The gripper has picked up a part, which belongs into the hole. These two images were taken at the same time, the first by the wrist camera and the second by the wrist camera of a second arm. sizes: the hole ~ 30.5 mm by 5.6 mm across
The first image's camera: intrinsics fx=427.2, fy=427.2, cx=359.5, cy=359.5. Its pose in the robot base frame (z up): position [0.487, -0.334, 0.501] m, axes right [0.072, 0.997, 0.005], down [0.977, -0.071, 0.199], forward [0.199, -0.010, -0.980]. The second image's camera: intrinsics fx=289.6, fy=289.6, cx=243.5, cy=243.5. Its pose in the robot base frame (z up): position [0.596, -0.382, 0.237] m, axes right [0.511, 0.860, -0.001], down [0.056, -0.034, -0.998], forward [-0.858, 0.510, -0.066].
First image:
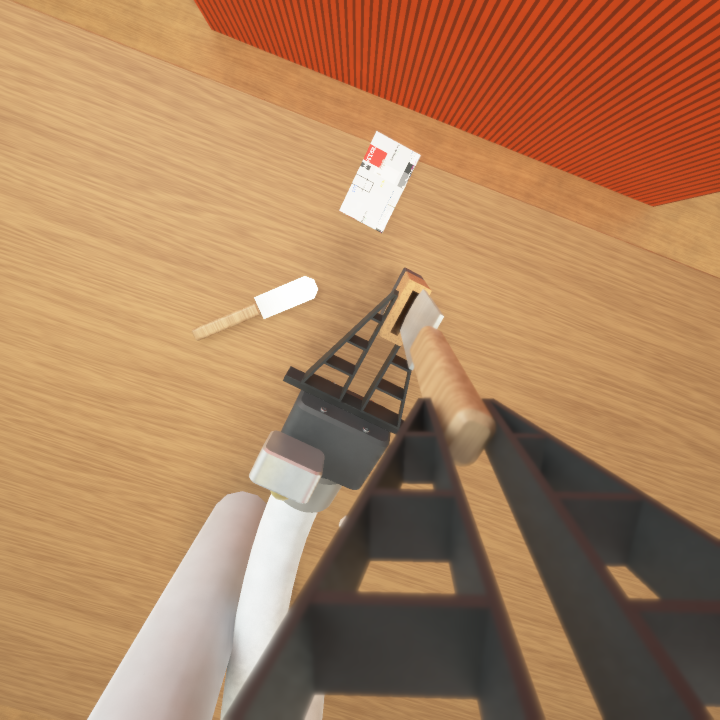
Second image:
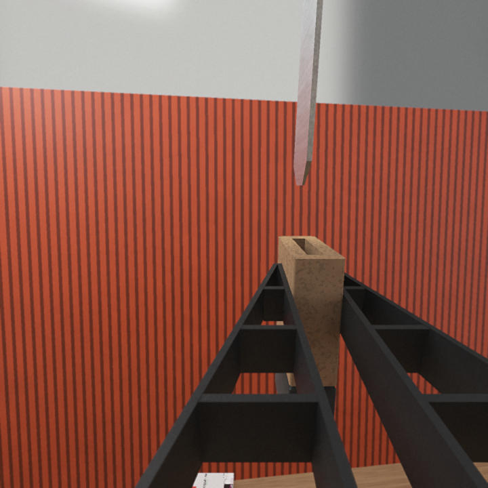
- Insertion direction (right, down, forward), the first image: [0.05, -0.31, 0.95]
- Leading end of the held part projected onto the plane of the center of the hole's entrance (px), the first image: (409, 301)
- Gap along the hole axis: 22.1 mm
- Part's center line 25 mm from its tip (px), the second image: (304, 116)
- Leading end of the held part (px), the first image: (411, 307)
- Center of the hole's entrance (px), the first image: (405, 313)
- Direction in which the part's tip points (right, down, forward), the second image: [-0.03, 0.98, 0.19]
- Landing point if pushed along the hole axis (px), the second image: (298, 241)

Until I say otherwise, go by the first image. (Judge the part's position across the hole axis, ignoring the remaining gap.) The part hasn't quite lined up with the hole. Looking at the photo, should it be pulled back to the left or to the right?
It should be pulled back to the left.

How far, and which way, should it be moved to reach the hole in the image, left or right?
2.4 mm left
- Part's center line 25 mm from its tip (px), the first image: (415, 317)

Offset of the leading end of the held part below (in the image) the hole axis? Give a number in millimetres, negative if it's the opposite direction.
-8.0

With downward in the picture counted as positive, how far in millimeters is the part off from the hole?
-8.0 mm

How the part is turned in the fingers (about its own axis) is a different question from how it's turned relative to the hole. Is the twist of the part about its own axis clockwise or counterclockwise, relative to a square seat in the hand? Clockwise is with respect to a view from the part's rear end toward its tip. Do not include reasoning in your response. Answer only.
Clockwise
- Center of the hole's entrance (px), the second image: (306, 245)
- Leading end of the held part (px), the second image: (300, 185)

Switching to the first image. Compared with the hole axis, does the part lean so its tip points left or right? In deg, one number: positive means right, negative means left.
-1
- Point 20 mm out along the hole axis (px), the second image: (308, 191)
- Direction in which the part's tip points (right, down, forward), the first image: [0.03, -0.32, 0.95]
